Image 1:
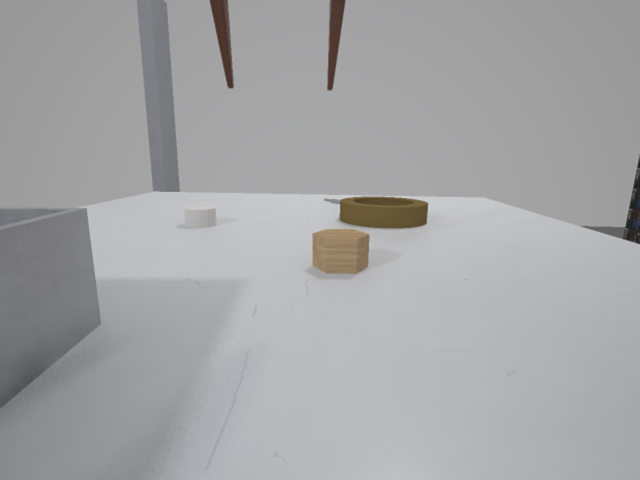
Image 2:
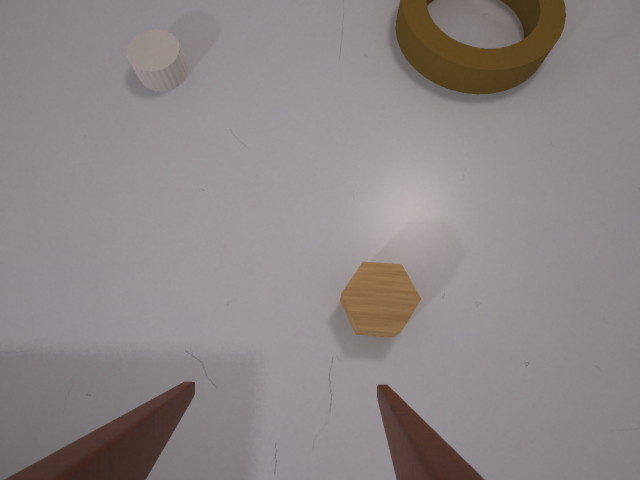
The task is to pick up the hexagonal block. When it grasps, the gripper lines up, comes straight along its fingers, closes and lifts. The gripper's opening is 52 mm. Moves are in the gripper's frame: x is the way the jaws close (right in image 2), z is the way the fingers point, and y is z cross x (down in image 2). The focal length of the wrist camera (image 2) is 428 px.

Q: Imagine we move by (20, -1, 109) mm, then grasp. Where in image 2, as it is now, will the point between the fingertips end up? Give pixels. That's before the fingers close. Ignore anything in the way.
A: (339, 312)

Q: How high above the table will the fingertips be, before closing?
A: 14 mm

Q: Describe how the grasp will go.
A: A finger hits the hexagonal block on the way in.

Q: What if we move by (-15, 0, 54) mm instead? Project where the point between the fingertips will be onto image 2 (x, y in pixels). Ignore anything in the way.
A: (260, 339)
